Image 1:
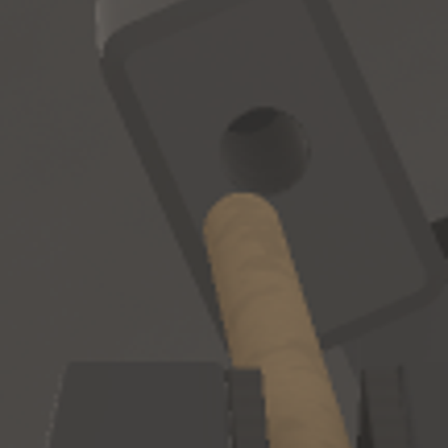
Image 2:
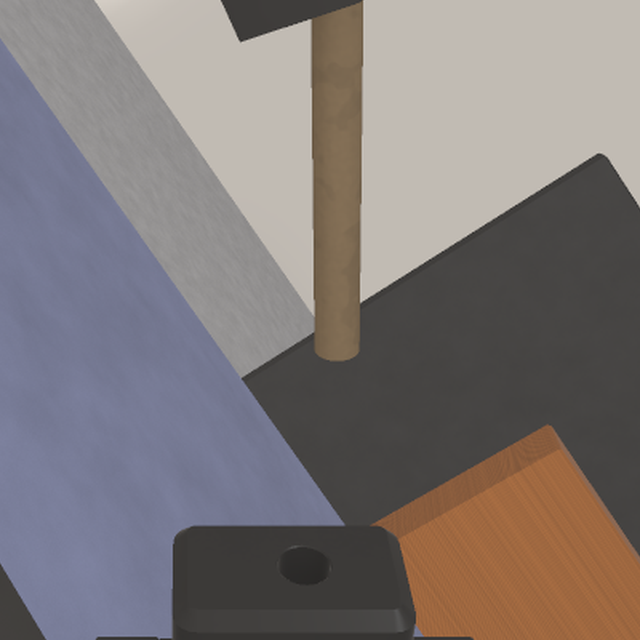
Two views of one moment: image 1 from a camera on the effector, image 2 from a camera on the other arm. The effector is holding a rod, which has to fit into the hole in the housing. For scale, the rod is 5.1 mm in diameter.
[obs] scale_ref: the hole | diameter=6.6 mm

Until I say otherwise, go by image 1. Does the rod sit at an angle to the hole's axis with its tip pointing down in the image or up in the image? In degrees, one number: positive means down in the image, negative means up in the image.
-4
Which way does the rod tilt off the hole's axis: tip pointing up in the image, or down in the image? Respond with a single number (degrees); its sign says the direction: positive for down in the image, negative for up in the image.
-4
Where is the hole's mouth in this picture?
(264, 152)
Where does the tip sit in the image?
(242, 230)
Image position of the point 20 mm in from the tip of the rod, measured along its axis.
(269, 330)
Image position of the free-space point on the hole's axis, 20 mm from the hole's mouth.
(285, 210)
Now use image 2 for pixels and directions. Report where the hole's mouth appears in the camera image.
(304, 564)
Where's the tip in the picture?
(336, 348)
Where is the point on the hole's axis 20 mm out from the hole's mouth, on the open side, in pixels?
(314, 435)
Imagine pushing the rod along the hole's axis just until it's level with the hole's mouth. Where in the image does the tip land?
(320, 548)
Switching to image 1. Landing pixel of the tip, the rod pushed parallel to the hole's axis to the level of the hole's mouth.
(217, 140)
